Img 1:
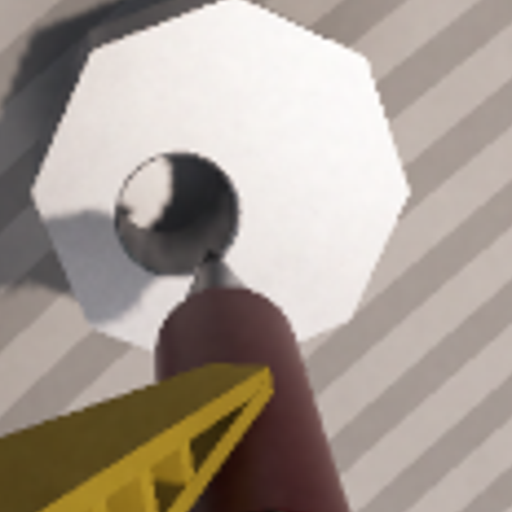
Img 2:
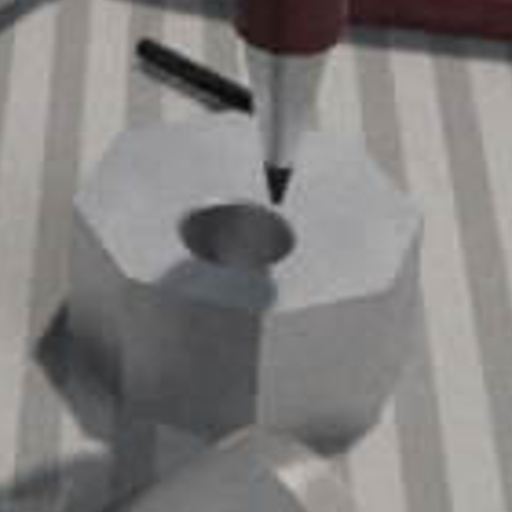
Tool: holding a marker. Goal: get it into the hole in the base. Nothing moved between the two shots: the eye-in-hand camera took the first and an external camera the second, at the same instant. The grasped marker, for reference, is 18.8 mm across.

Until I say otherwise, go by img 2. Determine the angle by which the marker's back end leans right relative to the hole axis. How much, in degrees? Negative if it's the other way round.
0
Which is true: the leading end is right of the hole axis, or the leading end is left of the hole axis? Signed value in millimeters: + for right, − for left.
7
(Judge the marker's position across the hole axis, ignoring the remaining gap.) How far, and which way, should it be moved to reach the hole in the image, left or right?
7 mm left
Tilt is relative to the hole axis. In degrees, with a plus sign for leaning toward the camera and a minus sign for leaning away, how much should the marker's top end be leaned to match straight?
-6°
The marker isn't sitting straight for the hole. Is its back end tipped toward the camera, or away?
Toward
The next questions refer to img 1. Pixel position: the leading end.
(211, 256)
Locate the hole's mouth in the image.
(178, 215)
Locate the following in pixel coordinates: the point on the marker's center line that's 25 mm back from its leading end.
(220, 316)
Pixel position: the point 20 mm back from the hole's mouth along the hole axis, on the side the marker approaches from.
(191, 249)
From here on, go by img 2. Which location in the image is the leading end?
(276, 201)
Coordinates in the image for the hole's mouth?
(235, 232)
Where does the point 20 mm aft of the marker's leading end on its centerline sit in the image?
(282, 109)
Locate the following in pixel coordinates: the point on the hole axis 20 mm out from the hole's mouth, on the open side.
(241, 135)
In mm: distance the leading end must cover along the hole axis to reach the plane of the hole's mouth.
7 mm
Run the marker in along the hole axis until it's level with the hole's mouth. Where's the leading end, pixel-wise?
(274, 234)
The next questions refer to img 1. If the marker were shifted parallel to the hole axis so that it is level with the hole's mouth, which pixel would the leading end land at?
(206, 244)
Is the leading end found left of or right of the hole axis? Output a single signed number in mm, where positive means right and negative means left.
2
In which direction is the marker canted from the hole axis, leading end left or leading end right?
Right
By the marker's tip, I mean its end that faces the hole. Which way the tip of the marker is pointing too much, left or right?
It points too much to the right.
